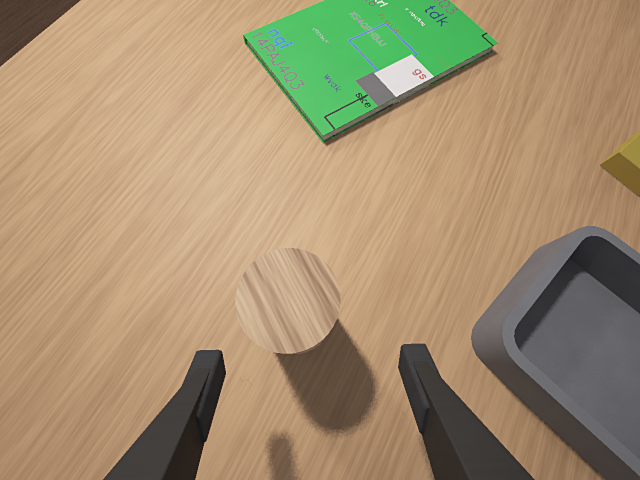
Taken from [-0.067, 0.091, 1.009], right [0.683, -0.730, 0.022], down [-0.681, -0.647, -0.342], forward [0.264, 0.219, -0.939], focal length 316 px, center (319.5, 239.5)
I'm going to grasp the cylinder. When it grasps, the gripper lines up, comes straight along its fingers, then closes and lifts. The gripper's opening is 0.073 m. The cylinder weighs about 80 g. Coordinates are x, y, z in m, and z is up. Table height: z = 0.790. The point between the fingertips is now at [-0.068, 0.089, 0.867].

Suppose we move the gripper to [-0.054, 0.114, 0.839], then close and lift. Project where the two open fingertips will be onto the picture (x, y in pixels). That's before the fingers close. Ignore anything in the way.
[228, 306] and [365, 302]

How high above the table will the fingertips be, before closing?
0.049 m

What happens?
It's held firmly, and lifts cleanly.

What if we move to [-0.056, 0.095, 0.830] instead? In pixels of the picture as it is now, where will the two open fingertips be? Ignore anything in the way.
[253, 335] and [387, 331]

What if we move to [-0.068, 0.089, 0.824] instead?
[245, 360] and [378, 356]

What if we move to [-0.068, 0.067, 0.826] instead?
[273, 391] and [411, 386]

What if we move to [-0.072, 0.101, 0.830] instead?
[223, 349] and [359, 345]

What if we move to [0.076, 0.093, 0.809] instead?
[397, 197] and [497, 195]

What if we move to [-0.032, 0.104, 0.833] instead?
[272, 290] and [402, 286]

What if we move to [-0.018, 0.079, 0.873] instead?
[326, 288] and [491, 284]

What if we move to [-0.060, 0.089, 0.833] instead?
[254, 347] and [392, 343]
